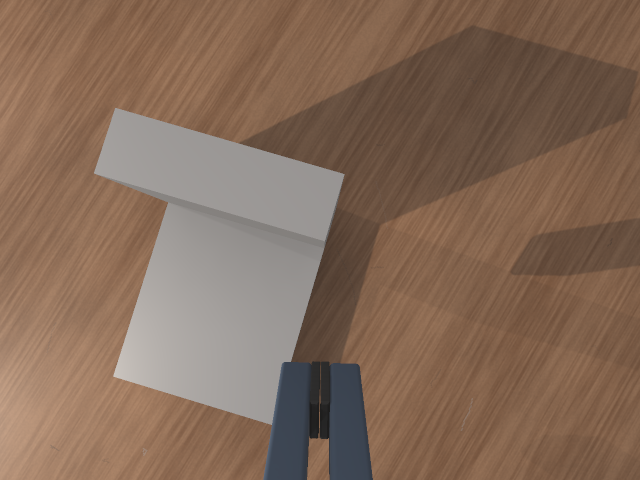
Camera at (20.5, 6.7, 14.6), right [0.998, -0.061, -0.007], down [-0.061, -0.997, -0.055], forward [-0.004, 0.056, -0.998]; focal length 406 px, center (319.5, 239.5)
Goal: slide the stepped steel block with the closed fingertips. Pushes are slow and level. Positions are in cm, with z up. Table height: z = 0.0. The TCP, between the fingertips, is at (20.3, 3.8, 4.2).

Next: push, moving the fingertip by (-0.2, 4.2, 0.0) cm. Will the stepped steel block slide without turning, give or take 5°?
No.

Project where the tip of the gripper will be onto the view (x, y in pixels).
(302, 213)
